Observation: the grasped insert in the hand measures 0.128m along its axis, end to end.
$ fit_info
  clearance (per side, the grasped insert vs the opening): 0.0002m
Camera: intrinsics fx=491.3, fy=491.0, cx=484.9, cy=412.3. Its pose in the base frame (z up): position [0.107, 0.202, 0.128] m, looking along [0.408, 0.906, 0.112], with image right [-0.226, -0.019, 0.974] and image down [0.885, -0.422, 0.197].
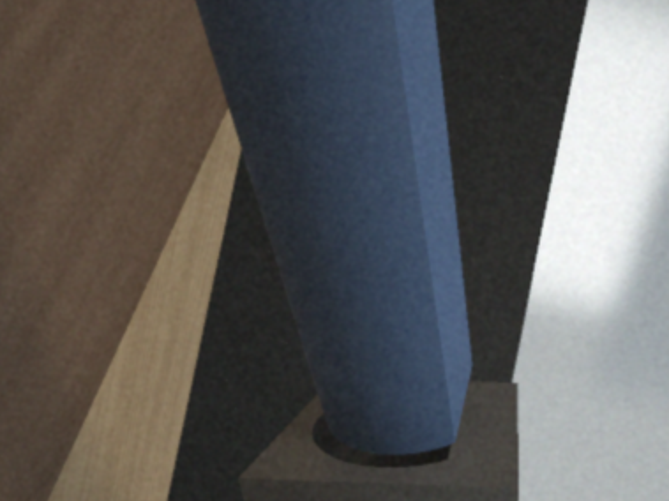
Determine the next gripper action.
Tilt the grasped insert's back end 6.2 deg right and 7.3 deg farther from the camera, pivoting on its tip. Move the grasped insert 2 mm left and 2 mm closer to the camera. Then push it straight in.
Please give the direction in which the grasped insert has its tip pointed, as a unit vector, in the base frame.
[0.94, 0.14, 0.30]
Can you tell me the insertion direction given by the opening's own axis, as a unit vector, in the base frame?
[0.98, 0.00, 0.22]
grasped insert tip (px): [415, 400]
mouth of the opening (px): [405, 421]
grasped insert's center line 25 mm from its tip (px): [389, 259]
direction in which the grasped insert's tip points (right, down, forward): [0.08, 0.83, 0.55]
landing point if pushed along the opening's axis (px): [416, 415]
